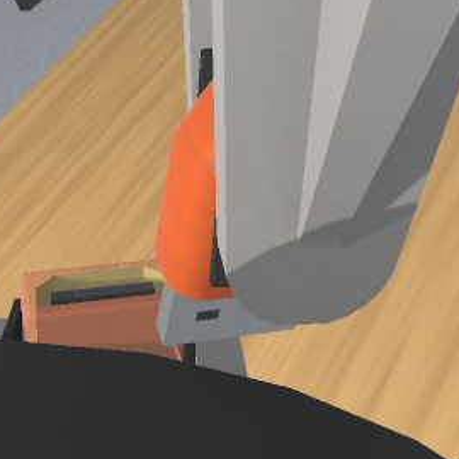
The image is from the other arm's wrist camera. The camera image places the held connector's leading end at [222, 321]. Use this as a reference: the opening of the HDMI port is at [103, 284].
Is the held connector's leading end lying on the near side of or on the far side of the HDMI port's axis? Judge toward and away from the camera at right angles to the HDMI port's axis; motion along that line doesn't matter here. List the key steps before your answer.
Leading end at [222, 321], HDMI port at [103, 284]
Gap along the axis ≈ 0.8 mm
Pushed straight in, it lands at [222, 327]
Its miss has a component of 35.8 px to the near side
Scale that way ≈ 6.13 px/mm
Offset = 35.8 / 6.13 = 5.8 mm
Final answer: near side
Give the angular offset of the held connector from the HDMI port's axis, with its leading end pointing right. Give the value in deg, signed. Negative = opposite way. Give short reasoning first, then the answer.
Leading end at [222, 321]
10 mm back along its center line: [241, 253]
If it were straight, that would be at [231, 241]
The difference has a component of 9.8 px right
At about 10.55 px/mm, that's 9.8 / 10.55 = 0.9 mm
Its back end leans asin(0.9 / 10) = 5° that way, so its leading end points left
Final answer: -5
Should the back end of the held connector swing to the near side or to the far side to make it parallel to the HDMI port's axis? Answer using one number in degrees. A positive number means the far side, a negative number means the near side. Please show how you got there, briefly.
Leading end at [222, 321]
10 mm back along its center line: [241, 253]
If it were straight, that would be at [231, 241]
The difference has a component of 10.1 px to the near side
At about 6.2 px/mm, that's 10.1 / 6.2 = 1.6 mm
Its back end leans asin(1.6 / 10) = 9° that way, so its leading end points to the far side
Final answer: +9
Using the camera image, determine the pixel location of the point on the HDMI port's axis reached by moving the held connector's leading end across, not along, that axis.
[103, 279]
